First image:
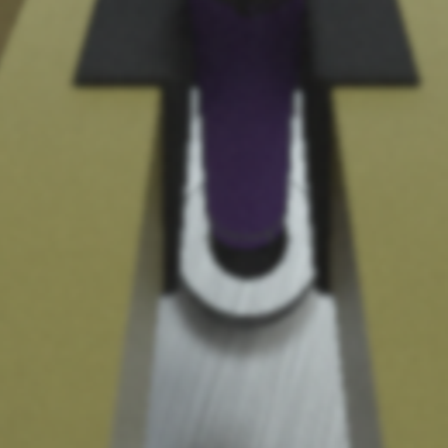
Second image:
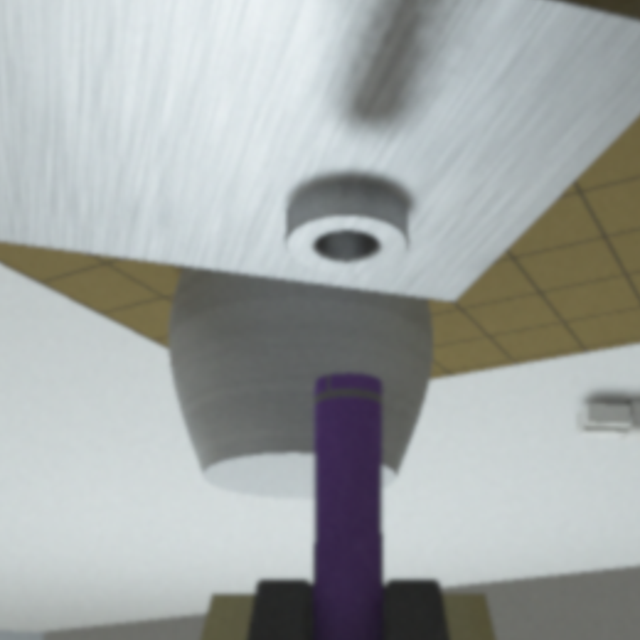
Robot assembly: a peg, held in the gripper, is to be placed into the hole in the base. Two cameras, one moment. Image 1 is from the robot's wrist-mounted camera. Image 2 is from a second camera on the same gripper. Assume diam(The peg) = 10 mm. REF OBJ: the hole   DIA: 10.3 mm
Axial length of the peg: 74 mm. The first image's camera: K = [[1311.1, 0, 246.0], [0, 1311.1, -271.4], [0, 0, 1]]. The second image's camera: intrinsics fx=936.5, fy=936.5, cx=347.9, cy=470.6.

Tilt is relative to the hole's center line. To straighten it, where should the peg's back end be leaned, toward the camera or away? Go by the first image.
It should be leaned toward the camera.
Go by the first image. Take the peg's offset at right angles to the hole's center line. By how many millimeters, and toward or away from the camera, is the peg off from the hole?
4.1 mm toward the camera.
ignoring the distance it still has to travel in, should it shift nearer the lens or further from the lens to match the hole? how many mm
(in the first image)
further from the lens, 4.1 mm
